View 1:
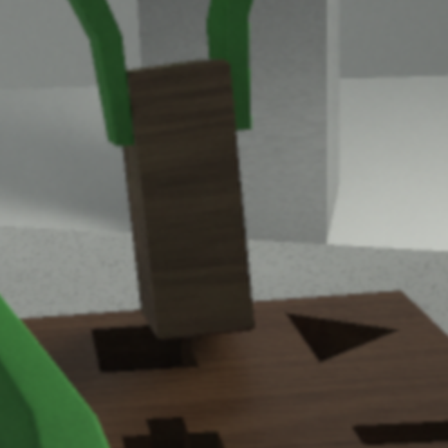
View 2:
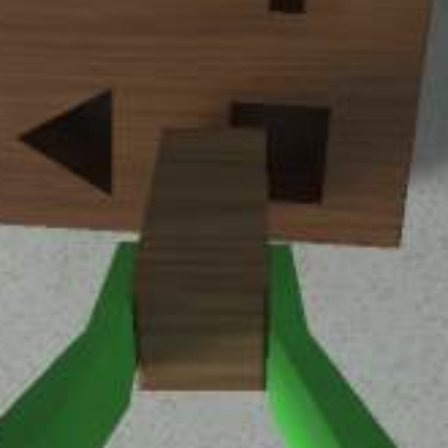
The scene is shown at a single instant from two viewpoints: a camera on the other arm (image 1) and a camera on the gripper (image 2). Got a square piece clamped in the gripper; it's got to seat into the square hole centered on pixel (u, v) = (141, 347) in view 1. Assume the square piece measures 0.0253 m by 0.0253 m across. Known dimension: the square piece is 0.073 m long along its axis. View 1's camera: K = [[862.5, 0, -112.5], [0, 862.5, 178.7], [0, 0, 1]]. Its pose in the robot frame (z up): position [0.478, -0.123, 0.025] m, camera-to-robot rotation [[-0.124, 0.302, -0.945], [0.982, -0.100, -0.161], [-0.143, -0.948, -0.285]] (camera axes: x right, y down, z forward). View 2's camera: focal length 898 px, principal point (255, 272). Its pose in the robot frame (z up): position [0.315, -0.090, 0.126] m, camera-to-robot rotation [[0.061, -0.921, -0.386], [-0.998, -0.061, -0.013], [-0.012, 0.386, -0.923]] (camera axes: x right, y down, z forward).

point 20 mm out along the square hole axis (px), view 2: (277, 176)
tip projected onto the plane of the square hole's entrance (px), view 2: (215, 167)
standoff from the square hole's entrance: 3.8 mm
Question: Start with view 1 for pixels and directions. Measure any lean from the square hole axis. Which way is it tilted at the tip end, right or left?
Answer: right
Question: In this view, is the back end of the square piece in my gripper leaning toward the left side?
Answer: Yes
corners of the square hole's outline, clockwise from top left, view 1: (90, 328), (180, 322), (199, 367), (99, 373)
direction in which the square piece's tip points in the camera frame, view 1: [0.14, 0.98, 0.12]
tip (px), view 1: (195, 323)
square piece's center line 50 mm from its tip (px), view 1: (176, 148)
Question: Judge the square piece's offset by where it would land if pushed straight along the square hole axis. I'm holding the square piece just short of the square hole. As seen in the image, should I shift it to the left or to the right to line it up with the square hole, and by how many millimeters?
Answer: To the left, 14.7 mm
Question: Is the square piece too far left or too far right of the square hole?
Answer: right
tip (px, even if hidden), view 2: (214, 172)
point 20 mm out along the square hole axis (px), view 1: (137, 281)
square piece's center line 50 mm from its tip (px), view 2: (206, 277)
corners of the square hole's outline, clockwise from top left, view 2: (229, 101), (331, 107), (322, 204), (224, 198)
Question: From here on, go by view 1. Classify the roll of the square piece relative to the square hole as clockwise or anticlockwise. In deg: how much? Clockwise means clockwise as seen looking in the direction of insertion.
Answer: anticlockwise, 3°
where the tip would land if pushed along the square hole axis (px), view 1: (195, 335)
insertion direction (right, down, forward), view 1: [0.14, 0.95, 0.28]
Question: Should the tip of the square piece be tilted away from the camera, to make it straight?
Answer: Yes
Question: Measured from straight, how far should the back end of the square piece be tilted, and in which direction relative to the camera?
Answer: 9°, toward the camera
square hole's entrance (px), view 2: (276, 154)
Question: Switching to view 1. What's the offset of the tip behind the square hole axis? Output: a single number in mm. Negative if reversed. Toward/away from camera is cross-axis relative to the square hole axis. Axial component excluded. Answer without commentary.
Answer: 7.0
